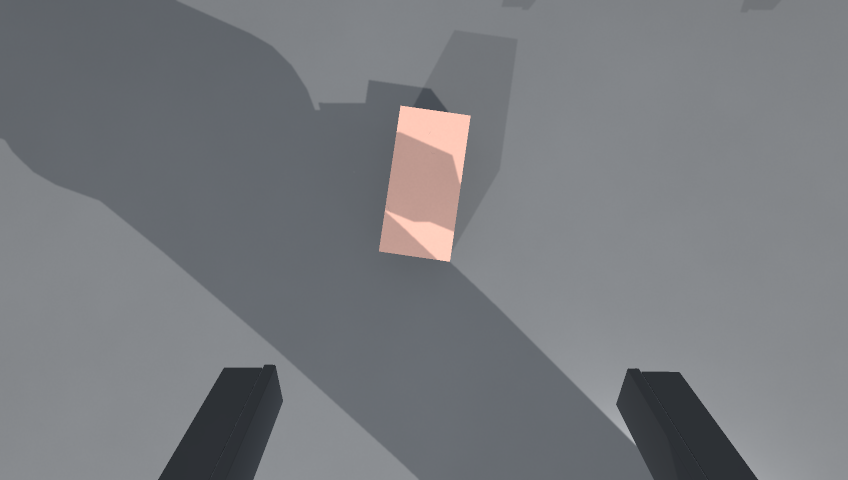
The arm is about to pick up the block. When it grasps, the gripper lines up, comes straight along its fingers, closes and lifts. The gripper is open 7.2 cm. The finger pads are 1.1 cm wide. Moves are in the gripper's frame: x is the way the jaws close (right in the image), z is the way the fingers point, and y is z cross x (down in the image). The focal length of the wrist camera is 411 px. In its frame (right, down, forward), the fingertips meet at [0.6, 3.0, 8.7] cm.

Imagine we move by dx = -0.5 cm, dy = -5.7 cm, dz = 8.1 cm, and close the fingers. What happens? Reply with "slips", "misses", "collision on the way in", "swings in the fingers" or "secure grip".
misses
